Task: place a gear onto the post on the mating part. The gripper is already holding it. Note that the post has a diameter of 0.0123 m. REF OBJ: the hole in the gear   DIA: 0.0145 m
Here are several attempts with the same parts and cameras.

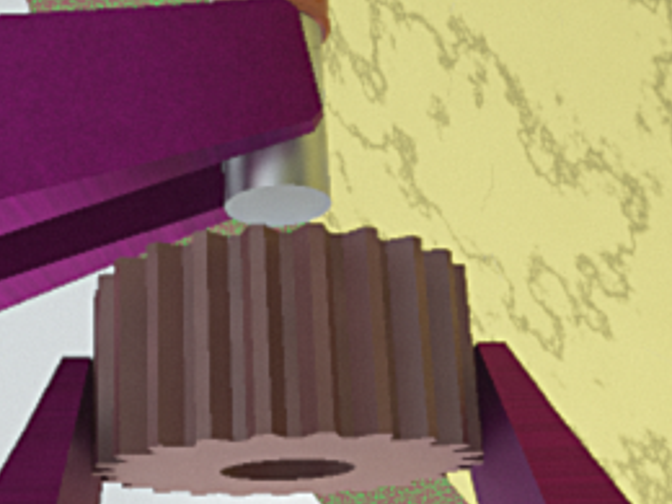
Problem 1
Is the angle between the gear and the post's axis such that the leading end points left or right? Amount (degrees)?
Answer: 0 degrees

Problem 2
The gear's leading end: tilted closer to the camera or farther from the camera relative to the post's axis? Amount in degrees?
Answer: 0 degrees

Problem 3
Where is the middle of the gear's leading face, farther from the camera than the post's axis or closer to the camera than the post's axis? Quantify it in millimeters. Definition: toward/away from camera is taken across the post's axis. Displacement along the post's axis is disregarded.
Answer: 0.8 mm closer
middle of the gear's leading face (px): [280, 290]
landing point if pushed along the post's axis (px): [276, 203]
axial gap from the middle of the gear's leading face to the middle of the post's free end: 10.5 mm

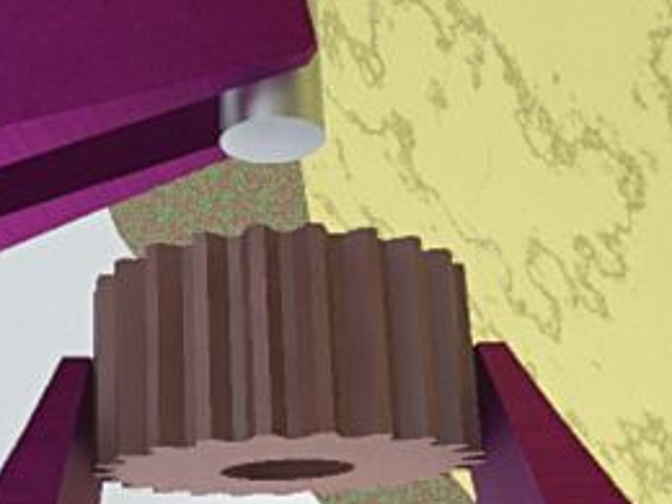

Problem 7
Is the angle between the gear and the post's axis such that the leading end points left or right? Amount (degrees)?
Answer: 0 degrees

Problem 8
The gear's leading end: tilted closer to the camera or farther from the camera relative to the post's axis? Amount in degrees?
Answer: 0 degrees

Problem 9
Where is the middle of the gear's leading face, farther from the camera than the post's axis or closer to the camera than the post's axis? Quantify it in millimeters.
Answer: 0.0 mm
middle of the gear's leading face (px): [279, 290]
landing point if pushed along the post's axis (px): [273, 141]
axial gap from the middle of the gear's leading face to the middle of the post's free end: 18.4 mm

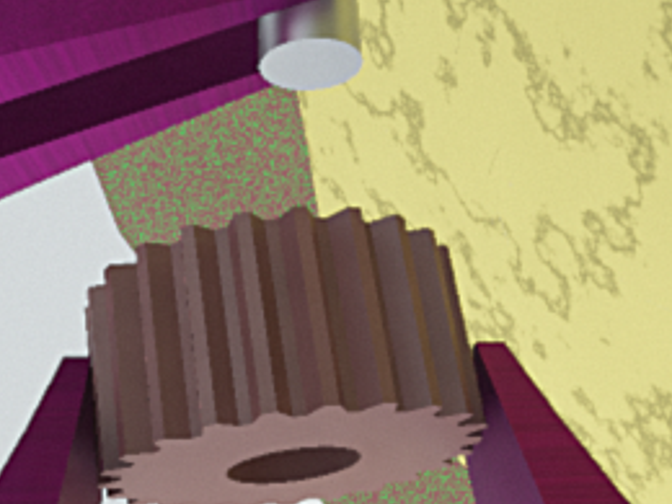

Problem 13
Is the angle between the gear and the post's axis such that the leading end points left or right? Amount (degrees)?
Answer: 5 degrees left

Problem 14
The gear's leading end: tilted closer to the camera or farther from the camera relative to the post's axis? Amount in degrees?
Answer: 5 degrees farther

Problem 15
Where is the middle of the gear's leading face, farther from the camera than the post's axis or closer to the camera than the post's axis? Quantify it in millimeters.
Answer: 0.2 mm farther
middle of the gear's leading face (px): [268, 292]
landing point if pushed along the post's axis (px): [259, 69]
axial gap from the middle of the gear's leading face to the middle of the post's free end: 28.2 mm

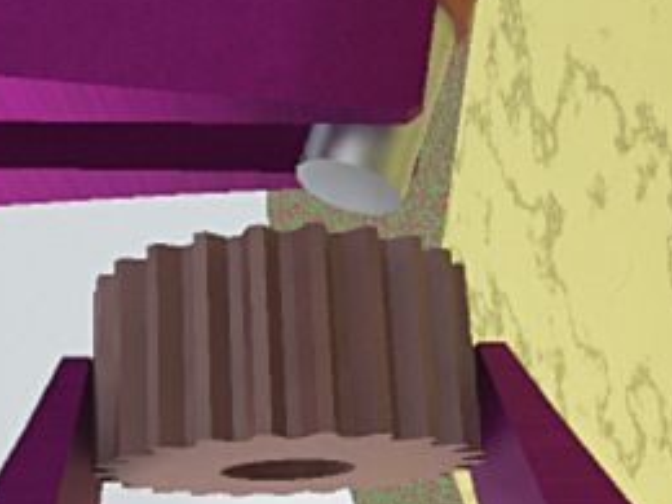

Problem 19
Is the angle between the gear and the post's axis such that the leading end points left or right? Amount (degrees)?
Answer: 21 degrees left

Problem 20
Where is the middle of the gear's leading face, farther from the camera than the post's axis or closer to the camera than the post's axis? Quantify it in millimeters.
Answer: 3.9 mm farther
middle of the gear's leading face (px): [279, 290]
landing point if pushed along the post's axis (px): [315, 190]
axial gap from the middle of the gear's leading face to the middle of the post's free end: 12.8 mm

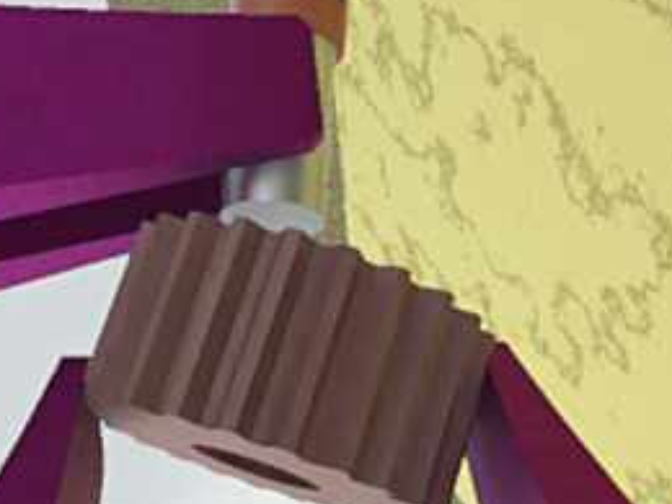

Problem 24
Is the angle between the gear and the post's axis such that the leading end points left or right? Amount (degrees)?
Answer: 14 degrees right

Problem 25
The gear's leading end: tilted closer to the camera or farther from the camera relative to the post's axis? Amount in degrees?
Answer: 1 degree closer

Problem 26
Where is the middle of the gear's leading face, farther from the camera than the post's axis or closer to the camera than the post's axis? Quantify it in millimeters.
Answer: 4.2 mm closer
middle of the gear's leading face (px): [313, 295]
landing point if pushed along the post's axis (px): [319, 210]
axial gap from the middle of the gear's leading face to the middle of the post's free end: 10.2 mm

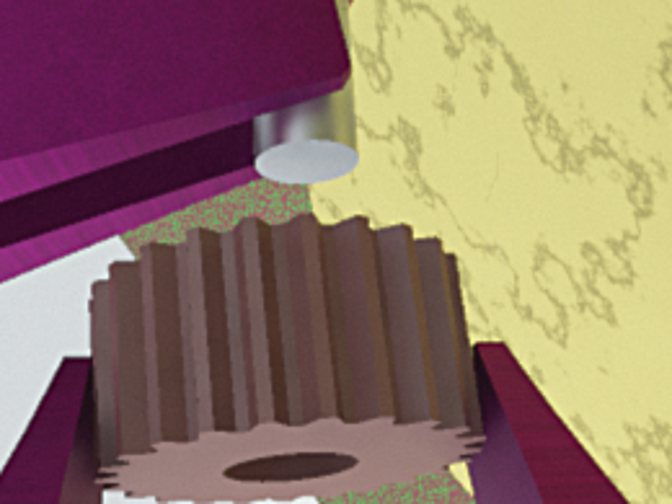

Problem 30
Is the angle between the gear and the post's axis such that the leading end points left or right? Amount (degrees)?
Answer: 3 degrees left

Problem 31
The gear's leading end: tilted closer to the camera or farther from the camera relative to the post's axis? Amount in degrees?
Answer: 3 degrees farther

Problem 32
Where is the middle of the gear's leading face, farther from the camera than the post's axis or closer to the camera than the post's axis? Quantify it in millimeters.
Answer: 2.5 mm closer
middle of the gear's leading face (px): [273, 291]
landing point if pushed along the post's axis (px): [267, 156]
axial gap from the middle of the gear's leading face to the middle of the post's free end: 16.6 mm

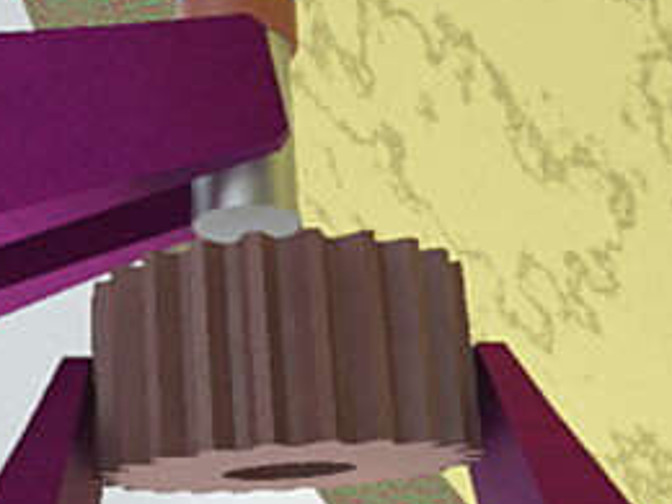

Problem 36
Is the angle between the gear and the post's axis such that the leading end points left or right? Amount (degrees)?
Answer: 1 degree left

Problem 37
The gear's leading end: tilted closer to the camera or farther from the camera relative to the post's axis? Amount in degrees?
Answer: 1 degree closer

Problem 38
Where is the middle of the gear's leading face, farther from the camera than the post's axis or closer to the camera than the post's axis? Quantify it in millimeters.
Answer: 1.1 mm closer
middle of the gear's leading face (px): [276, 290]
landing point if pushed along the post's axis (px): [273, 220]
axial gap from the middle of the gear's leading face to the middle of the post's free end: 8.4 mm

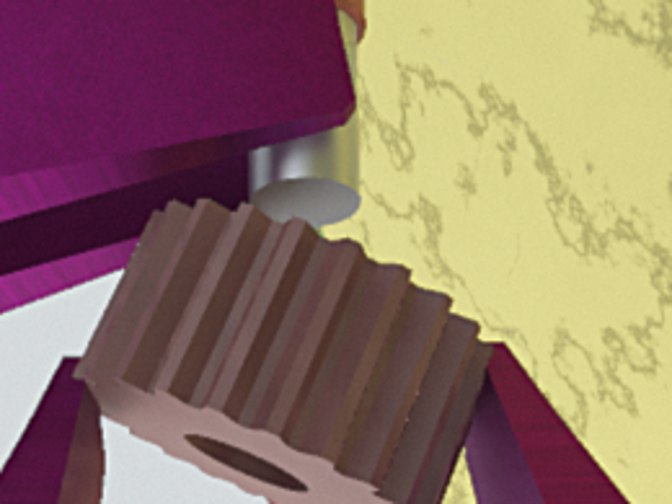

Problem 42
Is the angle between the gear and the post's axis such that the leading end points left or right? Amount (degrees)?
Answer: 23 degrees right

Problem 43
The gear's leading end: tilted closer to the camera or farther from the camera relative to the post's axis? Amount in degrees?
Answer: 2 degrees closer

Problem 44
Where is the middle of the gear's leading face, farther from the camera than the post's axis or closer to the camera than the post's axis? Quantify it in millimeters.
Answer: 6.0 mm farther
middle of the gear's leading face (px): [317, 299]
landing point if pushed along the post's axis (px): [316, 227]
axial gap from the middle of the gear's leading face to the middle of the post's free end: 8.9 mm
